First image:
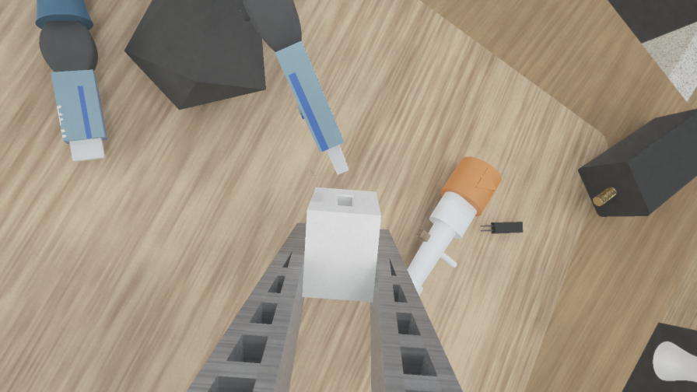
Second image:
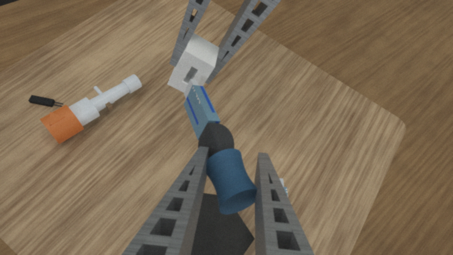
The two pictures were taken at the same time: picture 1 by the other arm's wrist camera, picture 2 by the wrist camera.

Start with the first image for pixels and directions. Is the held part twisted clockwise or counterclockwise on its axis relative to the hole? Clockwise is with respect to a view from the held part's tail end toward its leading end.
counterclockwise

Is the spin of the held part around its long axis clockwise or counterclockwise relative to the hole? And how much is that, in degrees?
5° counterclockwise

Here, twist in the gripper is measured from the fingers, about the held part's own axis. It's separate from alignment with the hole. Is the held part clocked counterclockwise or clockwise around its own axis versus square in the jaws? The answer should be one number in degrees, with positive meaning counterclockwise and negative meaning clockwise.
-25

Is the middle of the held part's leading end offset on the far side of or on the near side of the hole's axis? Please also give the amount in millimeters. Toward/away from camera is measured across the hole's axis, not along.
0.4 mm to the far side

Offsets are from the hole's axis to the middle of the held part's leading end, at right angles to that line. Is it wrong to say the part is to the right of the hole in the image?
Yes

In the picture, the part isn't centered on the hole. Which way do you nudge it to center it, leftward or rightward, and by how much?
Rightward, 1.5 mm

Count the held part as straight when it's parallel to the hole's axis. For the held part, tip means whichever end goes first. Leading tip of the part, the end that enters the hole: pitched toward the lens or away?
Away

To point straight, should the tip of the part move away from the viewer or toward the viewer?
toward

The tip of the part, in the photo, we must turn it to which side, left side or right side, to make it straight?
left

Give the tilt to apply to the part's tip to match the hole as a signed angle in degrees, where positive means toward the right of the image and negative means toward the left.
-27°
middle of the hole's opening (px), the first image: (345, 199)
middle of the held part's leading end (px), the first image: (342, 167)
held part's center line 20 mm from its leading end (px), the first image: (312, 100)
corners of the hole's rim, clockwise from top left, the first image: (338, 194), (352, 195), (352, 205), (336, 204)
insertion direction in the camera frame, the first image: [-0.08, 0.97, 0.24]
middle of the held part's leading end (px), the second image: (189, 86)
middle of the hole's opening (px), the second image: (190, 76)
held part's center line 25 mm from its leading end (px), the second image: (203, 117)
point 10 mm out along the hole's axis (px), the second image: (187, 85)
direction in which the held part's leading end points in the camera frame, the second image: [-0.36, -0.73, 0.58]
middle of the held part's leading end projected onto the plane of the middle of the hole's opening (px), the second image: (192, 77)
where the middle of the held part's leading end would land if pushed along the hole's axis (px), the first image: (339, 199)
